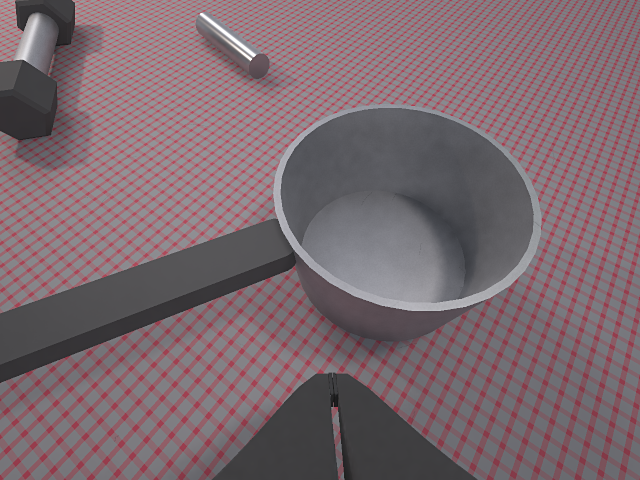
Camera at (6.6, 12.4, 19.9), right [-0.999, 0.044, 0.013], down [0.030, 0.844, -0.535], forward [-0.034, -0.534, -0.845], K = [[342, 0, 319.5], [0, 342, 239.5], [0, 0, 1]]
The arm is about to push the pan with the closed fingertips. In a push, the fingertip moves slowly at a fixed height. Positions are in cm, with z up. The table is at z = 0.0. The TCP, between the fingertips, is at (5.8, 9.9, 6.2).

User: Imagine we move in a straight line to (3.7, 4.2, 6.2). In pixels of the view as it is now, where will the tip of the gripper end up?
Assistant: (370, 246)

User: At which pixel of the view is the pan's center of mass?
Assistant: (375, 237)

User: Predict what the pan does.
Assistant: It slides along with almost no turn.

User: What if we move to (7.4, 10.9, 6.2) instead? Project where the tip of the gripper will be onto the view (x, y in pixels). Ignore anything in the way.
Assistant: (291, 408)

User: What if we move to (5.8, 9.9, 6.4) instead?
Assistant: (332, 377)

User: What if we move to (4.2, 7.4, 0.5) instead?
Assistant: (353, 348)

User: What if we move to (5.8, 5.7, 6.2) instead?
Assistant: (326, 276)

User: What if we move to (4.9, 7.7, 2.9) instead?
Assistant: (345, 344)

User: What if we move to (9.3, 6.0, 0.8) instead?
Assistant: (262, 326)

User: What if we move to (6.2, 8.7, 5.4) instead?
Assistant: (321, 350)

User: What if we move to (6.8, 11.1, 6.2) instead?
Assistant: (307, 413)
